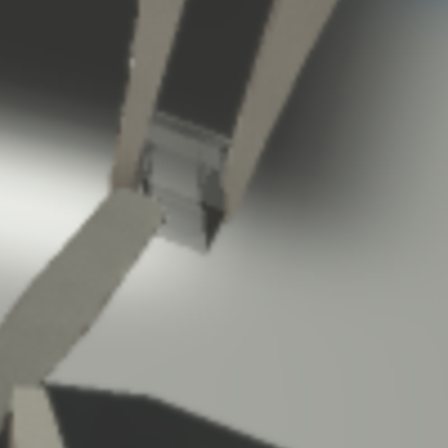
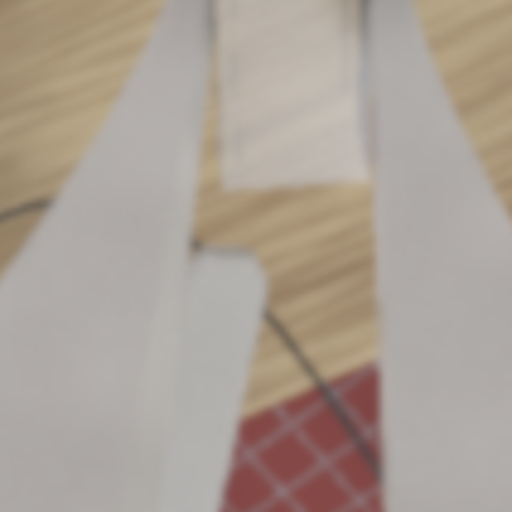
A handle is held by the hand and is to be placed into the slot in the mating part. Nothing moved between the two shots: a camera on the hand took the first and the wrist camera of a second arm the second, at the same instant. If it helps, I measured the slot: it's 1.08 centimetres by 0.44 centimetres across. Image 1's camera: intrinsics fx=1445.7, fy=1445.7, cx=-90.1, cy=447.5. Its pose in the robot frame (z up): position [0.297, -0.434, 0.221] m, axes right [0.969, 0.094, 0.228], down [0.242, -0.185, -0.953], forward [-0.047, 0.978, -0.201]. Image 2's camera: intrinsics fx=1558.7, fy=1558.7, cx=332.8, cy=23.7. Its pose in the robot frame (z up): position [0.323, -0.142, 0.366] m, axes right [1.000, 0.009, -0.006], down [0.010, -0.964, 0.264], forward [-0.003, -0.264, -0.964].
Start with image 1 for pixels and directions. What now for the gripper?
Tilt the handle's back end 10° right and 4° away from the camera, pivoting on its leading end. Shift the handle 5.1 mm right and 5.7 mm away from the camera. Then slide it straight in.
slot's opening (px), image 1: [175, 217]
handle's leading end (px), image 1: [142, 199]
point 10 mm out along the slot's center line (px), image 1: [175, 238]
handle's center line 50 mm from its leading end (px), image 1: [68, 295]
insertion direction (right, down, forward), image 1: [0.16, -0.46, 0.87]
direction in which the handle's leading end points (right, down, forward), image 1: [0.32, -0.39, 0.86]
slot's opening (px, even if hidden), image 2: [291, 160]
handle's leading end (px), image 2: [228, 252]
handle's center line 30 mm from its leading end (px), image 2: [186, 460]
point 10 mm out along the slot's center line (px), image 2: [292, 237]
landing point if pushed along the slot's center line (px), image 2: [225, 186]
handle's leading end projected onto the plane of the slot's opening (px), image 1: [143, 183]
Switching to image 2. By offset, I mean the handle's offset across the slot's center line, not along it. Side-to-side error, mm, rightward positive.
-6.6 mm
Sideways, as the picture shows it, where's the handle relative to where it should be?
Too far left
